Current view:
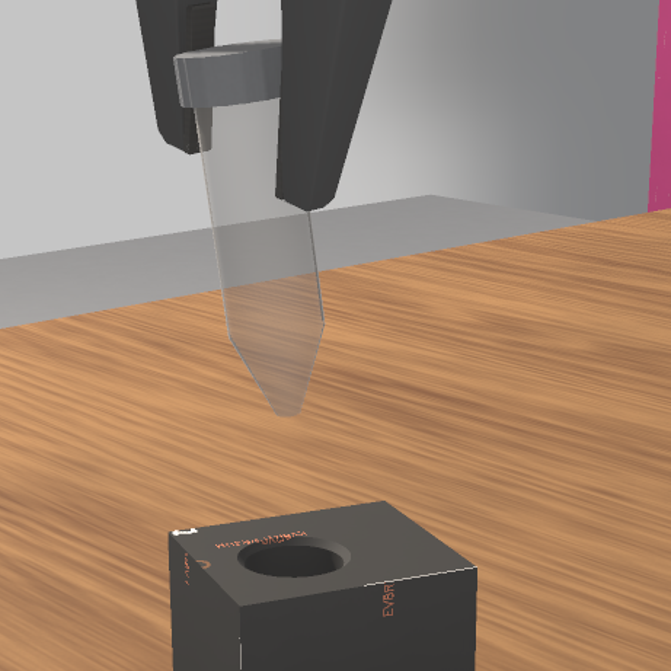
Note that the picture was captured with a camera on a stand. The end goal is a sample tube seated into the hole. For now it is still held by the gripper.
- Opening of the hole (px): (294, 556)
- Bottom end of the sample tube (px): (288, 413)
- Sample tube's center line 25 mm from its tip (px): (266, 255)
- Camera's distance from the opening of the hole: 26.9 cm
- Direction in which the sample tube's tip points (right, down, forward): [0.13, 0.94, 0.33]
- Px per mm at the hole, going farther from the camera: 2.3
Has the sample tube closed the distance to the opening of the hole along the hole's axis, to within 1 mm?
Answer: No
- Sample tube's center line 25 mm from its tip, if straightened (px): (286, 253)
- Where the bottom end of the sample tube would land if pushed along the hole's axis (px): (290, 554)
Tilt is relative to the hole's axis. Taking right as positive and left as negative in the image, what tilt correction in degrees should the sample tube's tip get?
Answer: -7°
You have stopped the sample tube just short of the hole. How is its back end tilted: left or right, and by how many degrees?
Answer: Left, 7°
